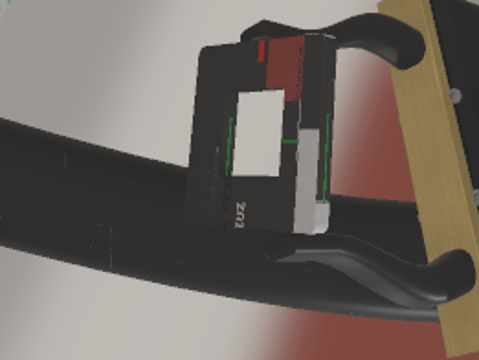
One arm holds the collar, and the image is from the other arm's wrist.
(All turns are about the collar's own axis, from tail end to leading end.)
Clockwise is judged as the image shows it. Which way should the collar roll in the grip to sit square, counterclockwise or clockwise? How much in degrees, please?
Counterclockwise, 17.0 degrees

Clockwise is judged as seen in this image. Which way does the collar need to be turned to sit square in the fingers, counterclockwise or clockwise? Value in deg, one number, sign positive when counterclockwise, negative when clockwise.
17.0

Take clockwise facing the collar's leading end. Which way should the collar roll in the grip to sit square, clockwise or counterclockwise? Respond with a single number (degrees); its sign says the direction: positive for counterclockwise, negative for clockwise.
17.0

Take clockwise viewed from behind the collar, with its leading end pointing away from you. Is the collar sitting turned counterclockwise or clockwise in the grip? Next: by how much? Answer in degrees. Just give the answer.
Counterclockwise, 17.0 degrees
